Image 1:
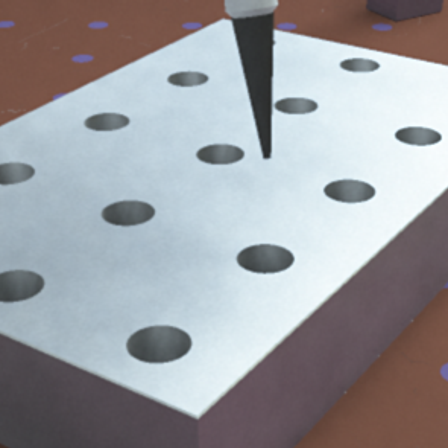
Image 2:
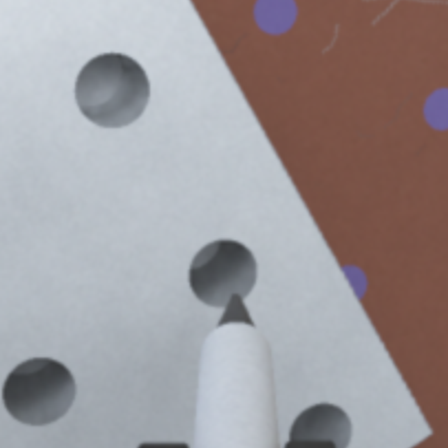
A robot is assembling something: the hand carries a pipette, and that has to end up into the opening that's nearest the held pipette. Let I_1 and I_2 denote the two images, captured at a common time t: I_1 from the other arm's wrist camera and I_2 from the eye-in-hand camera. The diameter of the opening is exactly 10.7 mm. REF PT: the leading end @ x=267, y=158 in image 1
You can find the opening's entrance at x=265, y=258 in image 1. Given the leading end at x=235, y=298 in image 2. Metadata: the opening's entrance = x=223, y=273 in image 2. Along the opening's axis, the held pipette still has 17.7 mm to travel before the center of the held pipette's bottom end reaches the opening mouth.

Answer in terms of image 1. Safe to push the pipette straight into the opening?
No. Tilt the pipette's back end 7.1° right and 13.2° toward the camera, pivoting on its leading end. Shift the pipette 3.2 mm toward the camera. Then slide it straight in.
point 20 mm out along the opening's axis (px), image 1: x=267, y=153
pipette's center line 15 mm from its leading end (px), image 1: x=257, y=64
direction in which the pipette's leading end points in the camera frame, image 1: [0.12, 0.87, 0.48]
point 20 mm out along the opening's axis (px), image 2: x=260, y=312
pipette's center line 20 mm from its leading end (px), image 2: x=236, y=347
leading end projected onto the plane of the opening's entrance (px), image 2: x=205, y=265
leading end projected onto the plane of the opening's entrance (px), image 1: x=265, y=249
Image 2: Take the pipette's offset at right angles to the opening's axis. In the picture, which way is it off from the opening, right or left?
left
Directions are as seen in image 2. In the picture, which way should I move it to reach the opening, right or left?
right
